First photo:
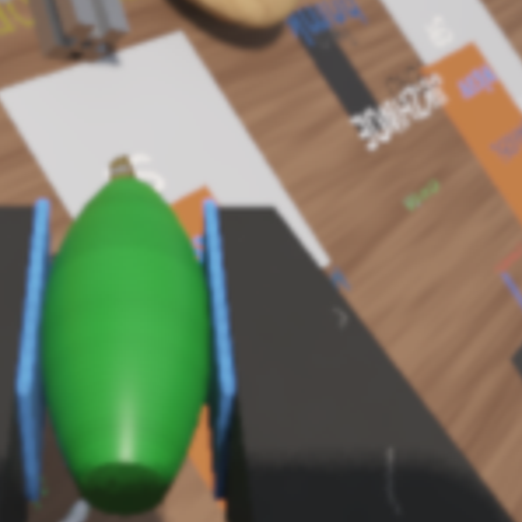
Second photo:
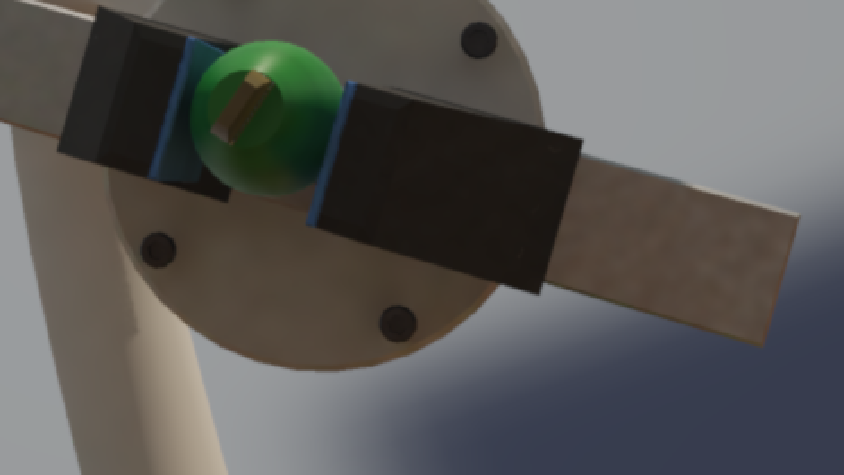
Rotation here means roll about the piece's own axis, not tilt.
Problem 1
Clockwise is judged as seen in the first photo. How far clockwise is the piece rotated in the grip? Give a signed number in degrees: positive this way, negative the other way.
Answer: -18

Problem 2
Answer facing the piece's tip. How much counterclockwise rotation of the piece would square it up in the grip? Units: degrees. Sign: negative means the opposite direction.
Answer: 18
